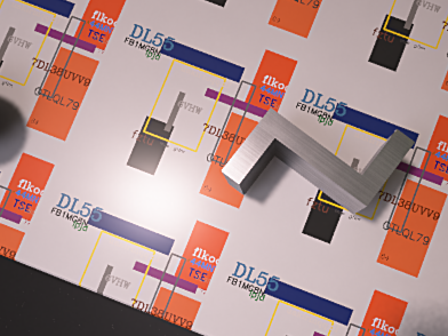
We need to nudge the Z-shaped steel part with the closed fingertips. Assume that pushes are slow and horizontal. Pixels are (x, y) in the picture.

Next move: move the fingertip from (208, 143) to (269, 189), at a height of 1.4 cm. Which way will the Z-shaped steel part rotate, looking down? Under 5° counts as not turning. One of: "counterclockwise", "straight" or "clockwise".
counterclockwise
